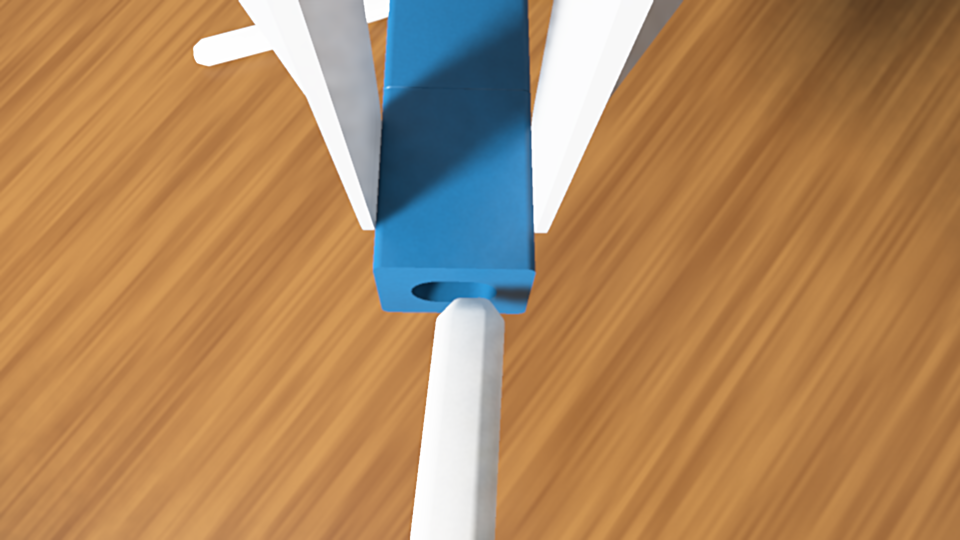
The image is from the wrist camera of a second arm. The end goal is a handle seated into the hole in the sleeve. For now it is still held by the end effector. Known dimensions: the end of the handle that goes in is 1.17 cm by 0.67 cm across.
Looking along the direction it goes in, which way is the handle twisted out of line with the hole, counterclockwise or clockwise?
It's twisted 8° counterclockwise out of line.
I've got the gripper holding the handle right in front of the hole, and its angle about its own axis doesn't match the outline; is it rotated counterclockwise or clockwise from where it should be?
It's rotated 8° counterclockwise from where it should be.
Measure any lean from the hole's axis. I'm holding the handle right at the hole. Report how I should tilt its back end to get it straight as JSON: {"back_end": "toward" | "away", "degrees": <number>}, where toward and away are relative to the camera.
{"back_end": "away", "degrees": 19}
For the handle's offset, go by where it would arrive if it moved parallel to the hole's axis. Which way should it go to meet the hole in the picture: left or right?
Left
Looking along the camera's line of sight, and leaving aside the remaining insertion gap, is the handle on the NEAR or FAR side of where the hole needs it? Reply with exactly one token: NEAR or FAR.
NEAR
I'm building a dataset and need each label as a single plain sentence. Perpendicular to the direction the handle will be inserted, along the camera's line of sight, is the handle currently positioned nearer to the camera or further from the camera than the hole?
It is positioned nearer to the camera.
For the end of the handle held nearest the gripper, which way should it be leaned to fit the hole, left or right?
right
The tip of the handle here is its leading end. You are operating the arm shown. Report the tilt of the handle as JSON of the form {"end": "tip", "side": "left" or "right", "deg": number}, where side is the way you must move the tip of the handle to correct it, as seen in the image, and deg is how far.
{"end": "tip", "side": "left", "deg": 4}
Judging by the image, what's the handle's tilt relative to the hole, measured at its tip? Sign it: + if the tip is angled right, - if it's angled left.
4°
